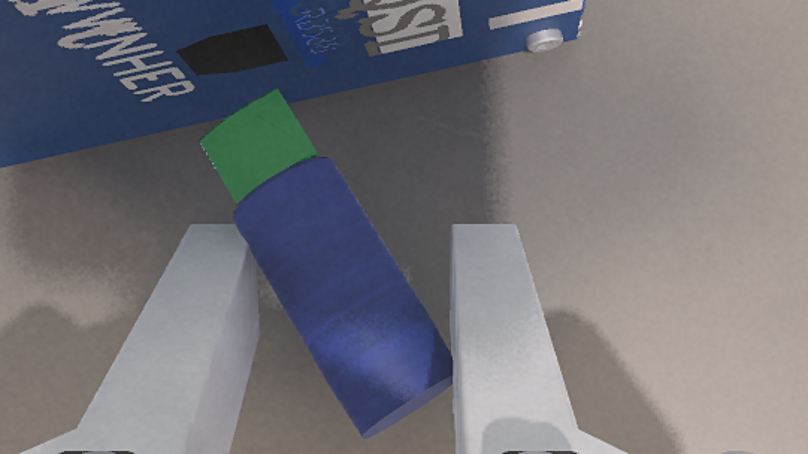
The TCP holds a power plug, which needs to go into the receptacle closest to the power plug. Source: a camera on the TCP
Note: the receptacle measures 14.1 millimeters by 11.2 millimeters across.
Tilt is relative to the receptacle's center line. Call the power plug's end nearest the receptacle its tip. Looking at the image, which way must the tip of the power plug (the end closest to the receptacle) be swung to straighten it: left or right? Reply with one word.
right
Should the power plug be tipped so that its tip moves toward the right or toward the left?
Its tip should move toward the right.
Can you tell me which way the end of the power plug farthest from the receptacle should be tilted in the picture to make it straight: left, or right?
Left
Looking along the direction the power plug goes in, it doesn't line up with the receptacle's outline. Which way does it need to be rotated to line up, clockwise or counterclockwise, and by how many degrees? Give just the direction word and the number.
counterclockwise 4
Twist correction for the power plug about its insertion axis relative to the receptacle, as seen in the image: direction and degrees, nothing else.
counterclockwise 4°
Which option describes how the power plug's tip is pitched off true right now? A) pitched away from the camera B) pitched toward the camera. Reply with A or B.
A
